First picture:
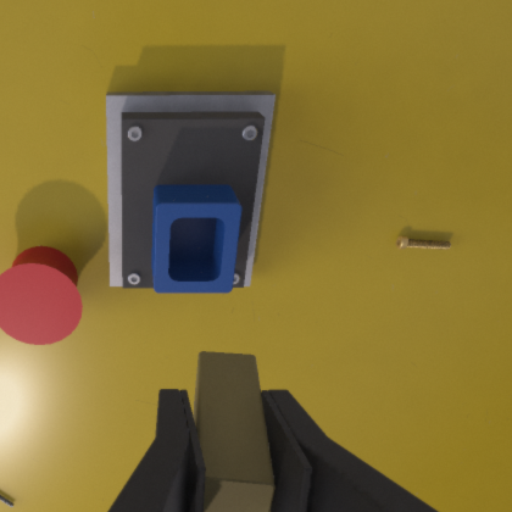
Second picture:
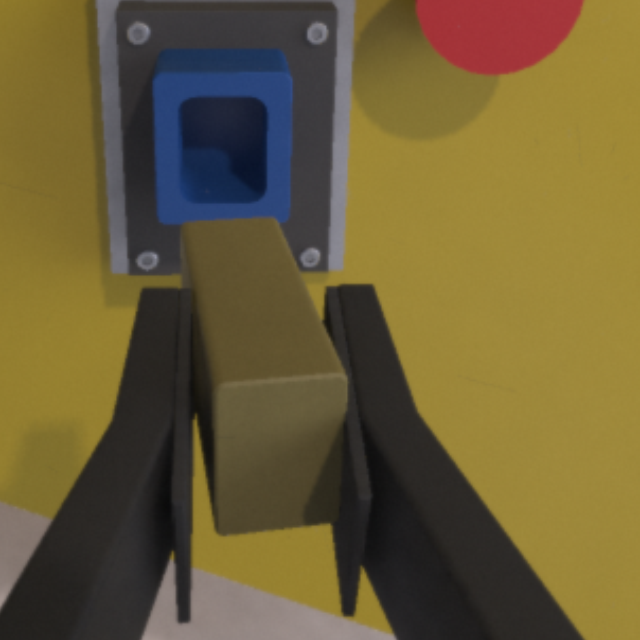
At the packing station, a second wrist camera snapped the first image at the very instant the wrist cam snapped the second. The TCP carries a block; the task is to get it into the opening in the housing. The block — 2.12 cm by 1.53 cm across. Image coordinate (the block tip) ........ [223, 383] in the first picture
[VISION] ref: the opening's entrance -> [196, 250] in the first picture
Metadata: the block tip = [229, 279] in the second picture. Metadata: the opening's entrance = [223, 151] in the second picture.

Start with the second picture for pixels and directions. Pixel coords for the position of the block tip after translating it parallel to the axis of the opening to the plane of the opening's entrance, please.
[223, 126]

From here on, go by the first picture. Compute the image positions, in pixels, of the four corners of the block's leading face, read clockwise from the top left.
[198, 350], [256, 354], [246, 414], [193, 410]

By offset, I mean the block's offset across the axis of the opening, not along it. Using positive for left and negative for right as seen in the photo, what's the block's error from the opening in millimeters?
+2 mm

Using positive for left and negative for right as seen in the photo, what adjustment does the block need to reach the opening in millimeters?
-2 mm

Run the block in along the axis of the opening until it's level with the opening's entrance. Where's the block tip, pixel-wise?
[194, 265]

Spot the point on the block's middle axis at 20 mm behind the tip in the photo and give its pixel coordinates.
[226, 433]

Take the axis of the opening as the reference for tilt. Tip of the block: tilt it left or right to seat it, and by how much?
Left by 6°

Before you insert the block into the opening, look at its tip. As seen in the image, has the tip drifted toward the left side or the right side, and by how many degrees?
The right side, 6 degrees

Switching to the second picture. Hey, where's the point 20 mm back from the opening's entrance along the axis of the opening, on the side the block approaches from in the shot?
[224, 182]

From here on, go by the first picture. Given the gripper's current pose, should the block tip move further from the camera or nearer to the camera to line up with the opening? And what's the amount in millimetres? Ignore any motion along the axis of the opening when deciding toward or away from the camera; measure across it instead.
Nearer, 6 mm

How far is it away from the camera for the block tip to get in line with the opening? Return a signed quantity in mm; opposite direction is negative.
-6

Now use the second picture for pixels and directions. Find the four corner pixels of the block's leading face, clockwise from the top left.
[179, 220], [277, 215], [275, 333], [182, 341]

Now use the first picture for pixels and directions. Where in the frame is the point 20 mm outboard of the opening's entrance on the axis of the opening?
[201, 272]

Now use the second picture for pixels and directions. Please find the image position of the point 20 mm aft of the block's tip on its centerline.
[248, 344]
